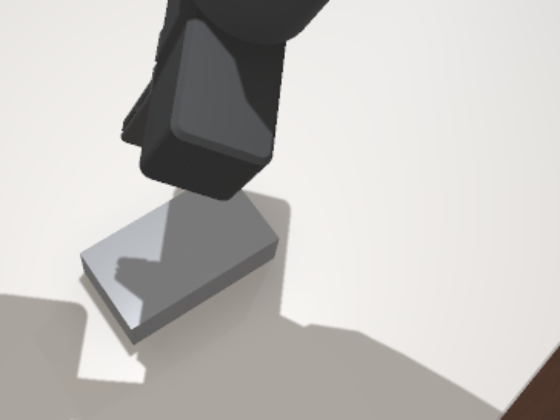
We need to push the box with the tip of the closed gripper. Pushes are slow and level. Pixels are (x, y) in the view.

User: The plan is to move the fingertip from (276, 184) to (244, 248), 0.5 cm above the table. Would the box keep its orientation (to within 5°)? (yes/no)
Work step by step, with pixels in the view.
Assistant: In the view, it goes mostly down.
The center of mass is at (179, 255). Projected to the push's height, it's at (179, 262).
The push's line passes right of the center of mass.
Pushing down, right of the center of mass, turns it clockwise.
Answer: no
